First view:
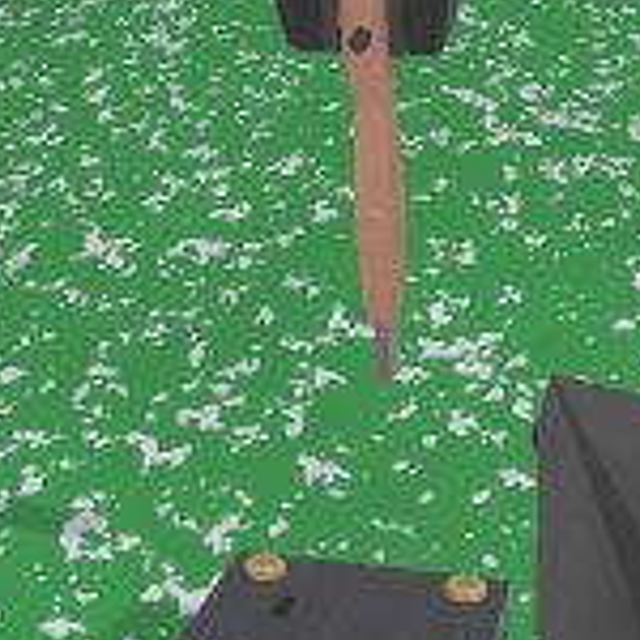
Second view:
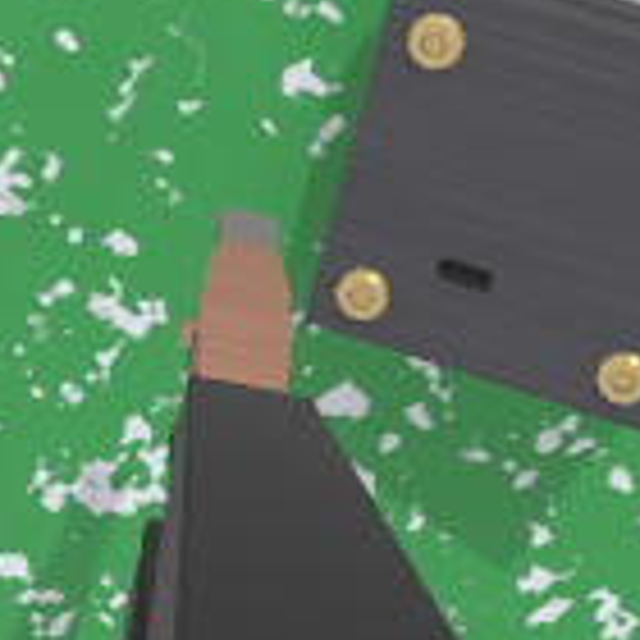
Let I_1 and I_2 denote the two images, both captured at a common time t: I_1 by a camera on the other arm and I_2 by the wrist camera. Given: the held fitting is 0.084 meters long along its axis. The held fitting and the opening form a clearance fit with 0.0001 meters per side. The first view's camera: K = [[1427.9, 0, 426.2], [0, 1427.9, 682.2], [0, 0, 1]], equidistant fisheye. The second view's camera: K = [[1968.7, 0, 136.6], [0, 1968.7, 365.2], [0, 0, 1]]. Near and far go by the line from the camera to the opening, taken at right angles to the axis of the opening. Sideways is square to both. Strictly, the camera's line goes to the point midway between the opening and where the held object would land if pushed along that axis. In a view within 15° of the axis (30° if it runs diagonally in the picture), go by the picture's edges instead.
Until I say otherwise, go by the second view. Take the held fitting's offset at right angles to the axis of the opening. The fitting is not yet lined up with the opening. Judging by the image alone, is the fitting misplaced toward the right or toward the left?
Toward the left
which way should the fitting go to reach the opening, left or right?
right
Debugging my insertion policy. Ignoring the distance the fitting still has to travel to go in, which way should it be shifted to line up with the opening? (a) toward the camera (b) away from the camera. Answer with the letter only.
b
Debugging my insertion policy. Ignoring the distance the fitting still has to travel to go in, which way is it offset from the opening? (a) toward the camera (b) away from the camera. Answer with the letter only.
a
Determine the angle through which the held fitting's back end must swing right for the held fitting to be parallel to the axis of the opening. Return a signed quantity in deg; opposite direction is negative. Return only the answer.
-13
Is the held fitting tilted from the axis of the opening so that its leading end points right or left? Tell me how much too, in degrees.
13 degrees left
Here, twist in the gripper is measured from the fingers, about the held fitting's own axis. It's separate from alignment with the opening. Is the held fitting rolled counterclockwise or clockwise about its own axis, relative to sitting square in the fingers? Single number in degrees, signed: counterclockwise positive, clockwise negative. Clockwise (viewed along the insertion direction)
0
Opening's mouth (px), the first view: [282, 606]
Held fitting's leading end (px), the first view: [389, 371]
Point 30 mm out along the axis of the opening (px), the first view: [279, 393]
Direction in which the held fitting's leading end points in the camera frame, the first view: [0.03, 0.72, 0.69]
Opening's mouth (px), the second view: [464, 275]
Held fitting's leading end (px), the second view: [247, 221]
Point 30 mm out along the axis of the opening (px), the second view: [414, 393]
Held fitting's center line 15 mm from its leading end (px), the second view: [242, 294]
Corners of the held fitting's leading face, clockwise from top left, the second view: [221, 204], [278, 218], [272, 238], [215, 225]
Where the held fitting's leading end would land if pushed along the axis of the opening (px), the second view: [313, 134]
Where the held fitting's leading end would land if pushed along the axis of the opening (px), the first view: [385, 553]
